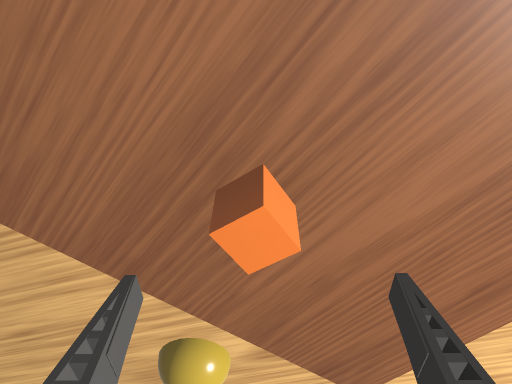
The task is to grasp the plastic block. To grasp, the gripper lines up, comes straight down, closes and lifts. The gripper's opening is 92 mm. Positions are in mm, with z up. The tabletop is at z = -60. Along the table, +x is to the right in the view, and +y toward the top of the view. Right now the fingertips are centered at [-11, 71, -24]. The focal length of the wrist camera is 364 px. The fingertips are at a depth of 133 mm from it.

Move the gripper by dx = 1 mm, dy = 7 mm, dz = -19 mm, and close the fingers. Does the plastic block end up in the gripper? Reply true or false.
true
